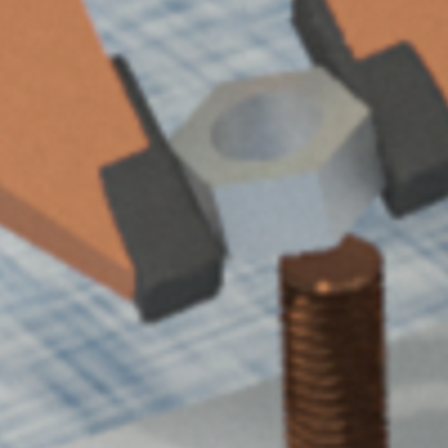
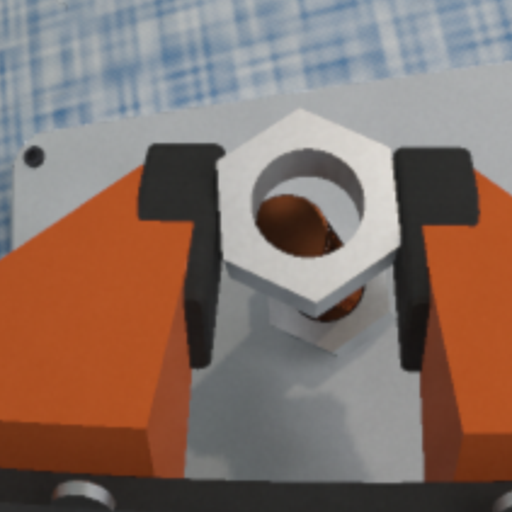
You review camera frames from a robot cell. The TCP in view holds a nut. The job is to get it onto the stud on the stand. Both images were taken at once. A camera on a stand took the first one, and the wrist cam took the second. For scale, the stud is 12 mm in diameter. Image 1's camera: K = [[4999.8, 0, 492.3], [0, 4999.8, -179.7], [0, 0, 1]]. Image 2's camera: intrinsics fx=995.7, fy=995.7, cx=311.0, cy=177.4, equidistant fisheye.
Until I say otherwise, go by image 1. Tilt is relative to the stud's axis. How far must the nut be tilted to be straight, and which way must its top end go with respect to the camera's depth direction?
5 degrees, top end away from the camera
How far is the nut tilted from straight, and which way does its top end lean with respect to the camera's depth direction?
5 degrees, top end toward the camera
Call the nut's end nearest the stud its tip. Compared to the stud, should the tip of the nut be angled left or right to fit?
Left.
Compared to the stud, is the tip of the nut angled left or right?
Right.
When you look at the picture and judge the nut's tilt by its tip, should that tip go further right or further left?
The tip should go further left.
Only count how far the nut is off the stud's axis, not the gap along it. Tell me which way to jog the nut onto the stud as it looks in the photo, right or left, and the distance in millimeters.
Right, 4.6 millimeters
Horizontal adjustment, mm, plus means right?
4.6 mm
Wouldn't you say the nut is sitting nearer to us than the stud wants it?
Yes
